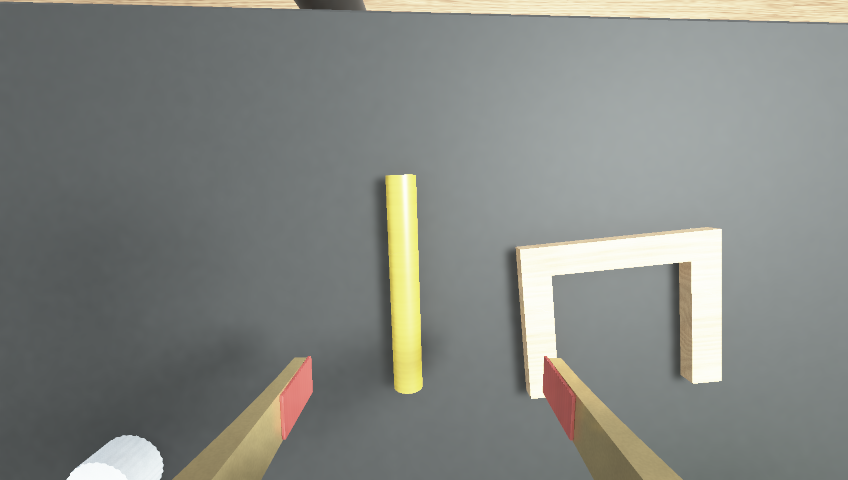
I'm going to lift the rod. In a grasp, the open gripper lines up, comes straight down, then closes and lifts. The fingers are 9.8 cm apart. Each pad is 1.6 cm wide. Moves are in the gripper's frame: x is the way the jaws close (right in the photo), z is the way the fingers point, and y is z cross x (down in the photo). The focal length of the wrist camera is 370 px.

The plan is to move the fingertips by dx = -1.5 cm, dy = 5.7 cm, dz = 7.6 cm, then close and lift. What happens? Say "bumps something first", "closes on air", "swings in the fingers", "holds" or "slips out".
closes on air

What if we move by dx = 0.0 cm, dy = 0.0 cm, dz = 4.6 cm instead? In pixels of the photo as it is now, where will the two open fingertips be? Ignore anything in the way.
(338, 332) and (516, 332)

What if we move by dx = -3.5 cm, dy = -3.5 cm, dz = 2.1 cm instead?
(249, 280) and (457, 280)

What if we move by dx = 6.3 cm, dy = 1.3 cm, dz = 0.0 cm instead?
(459, 403) and (689, 403)

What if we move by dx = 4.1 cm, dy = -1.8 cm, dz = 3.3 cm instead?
(411, 307) and (605, 307)

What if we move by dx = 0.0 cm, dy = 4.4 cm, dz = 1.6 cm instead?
(326, 443) and (529, 444)

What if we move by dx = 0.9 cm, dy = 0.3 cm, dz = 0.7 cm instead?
(337, 372) and (557, 372)

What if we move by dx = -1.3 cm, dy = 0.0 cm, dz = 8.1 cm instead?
(330, 311) and (483, 311)
